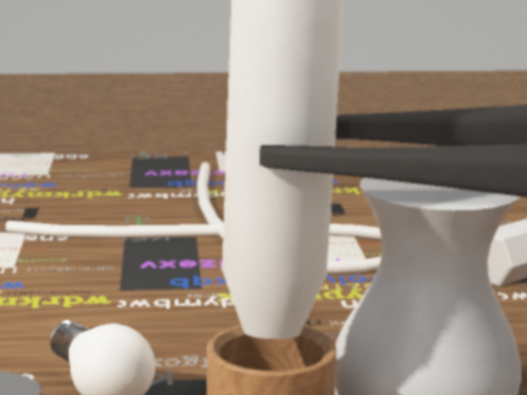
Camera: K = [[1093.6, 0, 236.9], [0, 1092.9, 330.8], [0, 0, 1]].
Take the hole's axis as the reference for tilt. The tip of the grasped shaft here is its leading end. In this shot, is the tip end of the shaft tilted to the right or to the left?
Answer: It's tilted to the left.

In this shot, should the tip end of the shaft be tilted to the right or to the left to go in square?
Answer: It should be tilted to the right.

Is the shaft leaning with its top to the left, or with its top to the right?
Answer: Top to the right

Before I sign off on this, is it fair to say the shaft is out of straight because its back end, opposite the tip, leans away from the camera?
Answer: Yes

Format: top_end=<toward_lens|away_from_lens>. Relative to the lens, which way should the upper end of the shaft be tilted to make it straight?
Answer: top_end=toward_lens
